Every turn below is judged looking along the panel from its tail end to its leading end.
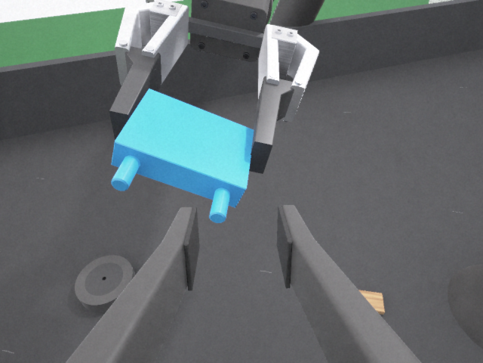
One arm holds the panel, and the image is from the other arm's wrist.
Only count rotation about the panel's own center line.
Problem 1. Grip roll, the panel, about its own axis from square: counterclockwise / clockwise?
Counterclockwise
